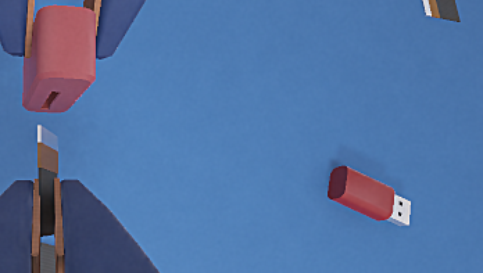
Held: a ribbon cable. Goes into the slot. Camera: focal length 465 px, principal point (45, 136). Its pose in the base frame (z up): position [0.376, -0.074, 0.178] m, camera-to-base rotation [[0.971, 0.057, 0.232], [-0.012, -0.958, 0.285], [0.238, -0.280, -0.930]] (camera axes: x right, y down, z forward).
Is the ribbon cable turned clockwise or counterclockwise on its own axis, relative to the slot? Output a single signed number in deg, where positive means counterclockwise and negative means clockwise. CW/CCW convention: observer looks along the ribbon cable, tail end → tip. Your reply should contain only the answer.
24
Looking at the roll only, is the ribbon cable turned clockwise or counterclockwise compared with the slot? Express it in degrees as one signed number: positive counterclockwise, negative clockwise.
24
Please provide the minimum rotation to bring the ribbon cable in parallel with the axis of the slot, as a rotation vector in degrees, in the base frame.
[0, 0, -2]
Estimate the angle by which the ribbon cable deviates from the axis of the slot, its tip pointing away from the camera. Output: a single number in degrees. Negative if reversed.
0
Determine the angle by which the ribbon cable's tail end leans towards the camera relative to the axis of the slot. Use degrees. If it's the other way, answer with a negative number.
0
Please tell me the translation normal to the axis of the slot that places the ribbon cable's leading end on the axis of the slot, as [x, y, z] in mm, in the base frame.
[0.3, 0.0, 0.0]
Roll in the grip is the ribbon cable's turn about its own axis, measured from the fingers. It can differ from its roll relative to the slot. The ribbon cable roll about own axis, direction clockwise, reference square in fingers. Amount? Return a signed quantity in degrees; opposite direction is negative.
-15
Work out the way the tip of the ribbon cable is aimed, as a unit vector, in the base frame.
[-0.03, 0.99, 0.11]
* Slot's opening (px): (49, 101)
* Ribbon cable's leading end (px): (48, 131)
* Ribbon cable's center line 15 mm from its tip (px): (48, 191)
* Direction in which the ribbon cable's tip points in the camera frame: [-0.01, -0.99, 0.17]
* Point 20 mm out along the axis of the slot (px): (48, 179)
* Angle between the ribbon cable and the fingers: 56 degrees
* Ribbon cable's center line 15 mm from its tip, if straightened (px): (47, 191)
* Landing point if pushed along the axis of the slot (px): (48, 101)
